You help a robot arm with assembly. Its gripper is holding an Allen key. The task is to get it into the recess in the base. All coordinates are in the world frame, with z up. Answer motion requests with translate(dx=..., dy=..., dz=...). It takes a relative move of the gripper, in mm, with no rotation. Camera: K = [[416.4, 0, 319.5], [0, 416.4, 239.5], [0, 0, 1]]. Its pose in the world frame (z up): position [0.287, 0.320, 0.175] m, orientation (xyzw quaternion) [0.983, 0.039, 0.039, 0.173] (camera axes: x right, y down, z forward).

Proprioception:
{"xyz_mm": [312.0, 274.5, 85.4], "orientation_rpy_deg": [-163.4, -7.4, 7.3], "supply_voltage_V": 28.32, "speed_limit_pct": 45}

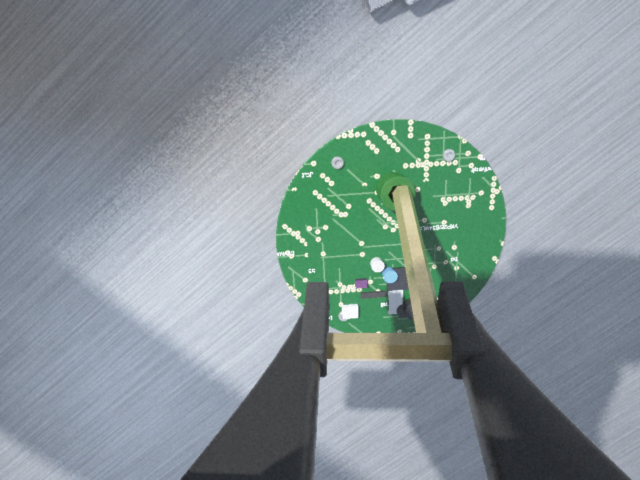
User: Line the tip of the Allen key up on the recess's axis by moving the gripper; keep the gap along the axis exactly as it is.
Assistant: translate(dx=-0.8, dy=-1.1, dz=0.0)

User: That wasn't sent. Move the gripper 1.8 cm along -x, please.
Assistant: translate(dx=-18.0, dy=0.0, dz=0.0)
